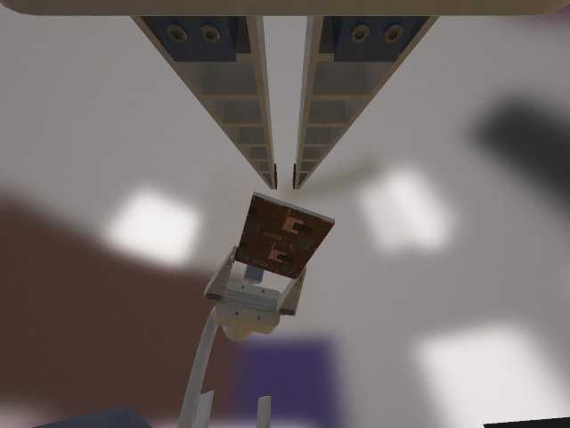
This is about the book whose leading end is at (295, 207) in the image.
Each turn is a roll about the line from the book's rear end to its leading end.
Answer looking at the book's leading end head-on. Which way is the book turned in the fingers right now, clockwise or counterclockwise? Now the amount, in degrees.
clockwise, 5°
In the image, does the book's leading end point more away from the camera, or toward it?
toward
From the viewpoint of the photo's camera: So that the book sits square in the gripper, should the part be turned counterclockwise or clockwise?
counterclockwise
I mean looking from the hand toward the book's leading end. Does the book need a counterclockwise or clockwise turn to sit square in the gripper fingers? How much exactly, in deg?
clockwise, 5°
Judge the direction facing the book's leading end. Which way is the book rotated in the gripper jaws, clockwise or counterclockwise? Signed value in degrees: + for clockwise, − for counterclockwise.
5
